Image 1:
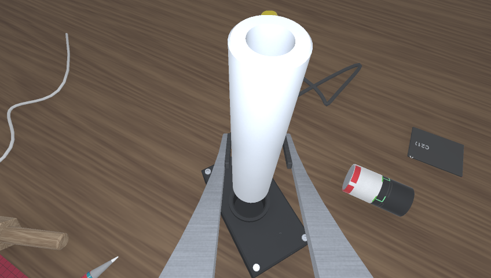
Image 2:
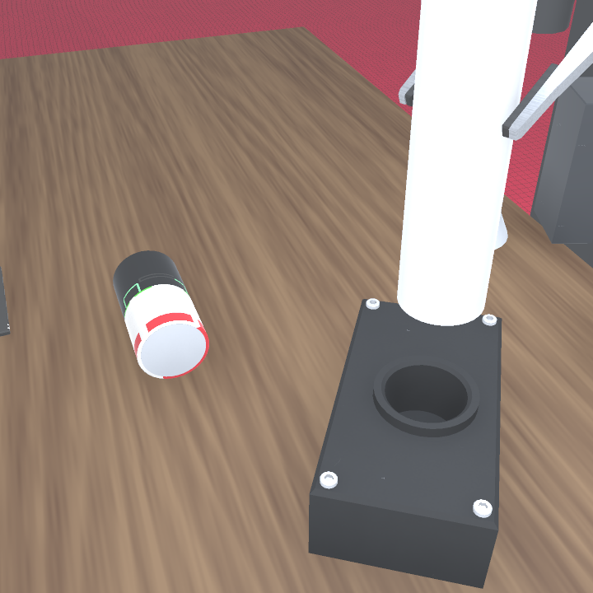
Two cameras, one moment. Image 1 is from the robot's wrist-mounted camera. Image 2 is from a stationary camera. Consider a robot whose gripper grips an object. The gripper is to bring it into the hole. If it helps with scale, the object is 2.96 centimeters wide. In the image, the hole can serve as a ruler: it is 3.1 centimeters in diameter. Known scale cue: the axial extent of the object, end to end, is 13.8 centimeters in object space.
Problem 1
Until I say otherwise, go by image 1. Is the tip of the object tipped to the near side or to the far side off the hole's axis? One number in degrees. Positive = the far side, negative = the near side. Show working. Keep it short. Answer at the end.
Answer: If it were straight, the object would be seen about 21° from end-on
It's seen about 21° from end-on
Its upper end leans 21 - 21 = 0°
=> 0
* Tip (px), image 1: (250, 184)
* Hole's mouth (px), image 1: (249, 199)
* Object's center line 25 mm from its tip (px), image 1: (252, 172)
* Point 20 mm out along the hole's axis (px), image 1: (250, 192)
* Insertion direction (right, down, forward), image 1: [-0.01, 0.52, 0.86]
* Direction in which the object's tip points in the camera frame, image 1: [-0.03, 0.52, 0.86]
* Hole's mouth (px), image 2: (426, 389)
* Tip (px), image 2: (440, 298)
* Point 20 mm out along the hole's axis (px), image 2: (432, 349)
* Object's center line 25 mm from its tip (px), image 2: (448, 236)
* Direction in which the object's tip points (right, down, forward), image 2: [0.02, 0.81, 0.59]
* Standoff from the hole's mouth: 42.2 mm
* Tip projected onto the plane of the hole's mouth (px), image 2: (427, 388)
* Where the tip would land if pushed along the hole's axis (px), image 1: (249, 200)
